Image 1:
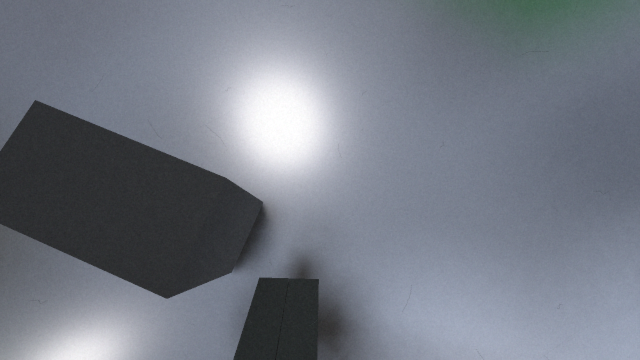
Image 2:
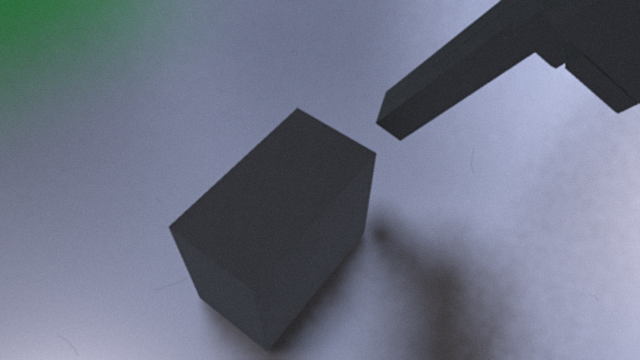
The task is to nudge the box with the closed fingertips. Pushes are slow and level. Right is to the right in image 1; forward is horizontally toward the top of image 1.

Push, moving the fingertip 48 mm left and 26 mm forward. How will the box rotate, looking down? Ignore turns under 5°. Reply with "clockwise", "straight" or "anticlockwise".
straight

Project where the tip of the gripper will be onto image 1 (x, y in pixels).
[161, 217]
